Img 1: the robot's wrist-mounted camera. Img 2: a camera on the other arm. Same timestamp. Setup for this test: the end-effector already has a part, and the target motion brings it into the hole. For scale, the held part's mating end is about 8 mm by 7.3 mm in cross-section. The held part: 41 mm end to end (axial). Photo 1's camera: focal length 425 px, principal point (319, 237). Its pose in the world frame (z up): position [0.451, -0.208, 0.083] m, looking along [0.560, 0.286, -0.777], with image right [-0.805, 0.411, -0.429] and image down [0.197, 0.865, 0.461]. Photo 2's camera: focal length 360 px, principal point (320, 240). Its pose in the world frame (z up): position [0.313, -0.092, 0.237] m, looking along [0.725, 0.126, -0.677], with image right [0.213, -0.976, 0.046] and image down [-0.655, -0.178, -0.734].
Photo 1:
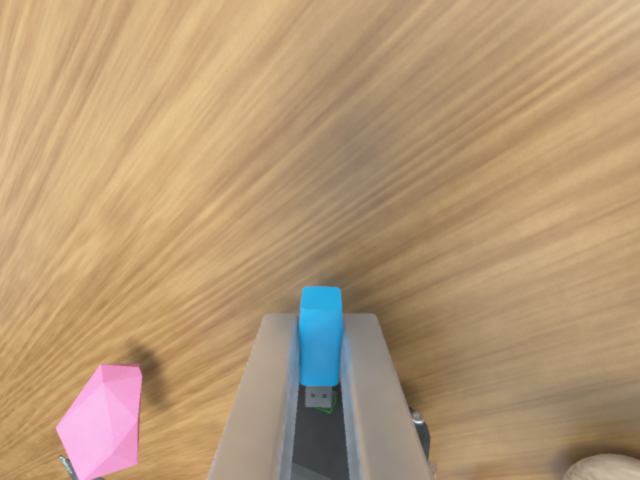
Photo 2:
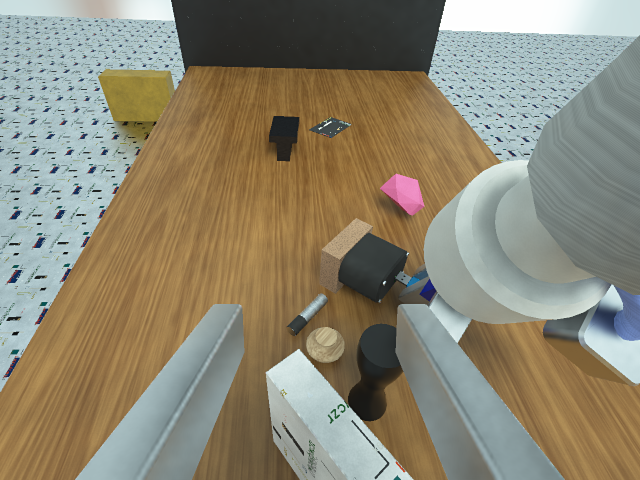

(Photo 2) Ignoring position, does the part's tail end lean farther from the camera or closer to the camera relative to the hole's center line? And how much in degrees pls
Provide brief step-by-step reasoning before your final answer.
If it were straight, the part would be seen about 79° from end-on
It's seen about 76° from end-on
Its tail end leans 79 - 76 = 3° closer to the camera, so its tip points farther from the camera
Final answer: 3° closer
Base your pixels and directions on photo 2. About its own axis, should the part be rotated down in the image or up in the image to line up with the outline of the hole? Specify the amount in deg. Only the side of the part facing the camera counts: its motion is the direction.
25° up
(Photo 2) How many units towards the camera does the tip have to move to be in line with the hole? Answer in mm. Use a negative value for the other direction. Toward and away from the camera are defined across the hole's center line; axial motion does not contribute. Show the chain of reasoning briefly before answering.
Photo 2: tip at (397, 275), hole at (396, 276)
Photo 1: tip at (318, 397), hole at (322, 398)
Let g be the gap along the axis, d the offset away from photo 2's camera, and s the offset downward in photo 2
s ≈ -1.4 mm
In photo 2 it looks 0.6 mm out along the axis: 0.98 g + 0.19 d = 0.6
In photo 1 it looks 0.3 mm out along the axis: 0.64 g + 0.74 d + 0.19 s = 0.3
Solving: g = 0.6 mm, d = 0.3 mm
Final answer: 0.3
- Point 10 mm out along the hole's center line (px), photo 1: (321, 376)
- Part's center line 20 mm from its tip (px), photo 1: (319, 353)
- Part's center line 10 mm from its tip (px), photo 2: (407, 281)
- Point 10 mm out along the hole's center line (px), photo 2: (406, 282)
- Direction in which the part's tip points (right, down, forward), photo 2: [-0.76, -0.47, 0.46]
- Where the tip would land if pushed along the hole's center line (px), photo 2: (397, 275)
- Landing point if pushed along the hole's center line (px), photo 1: (318, 399)
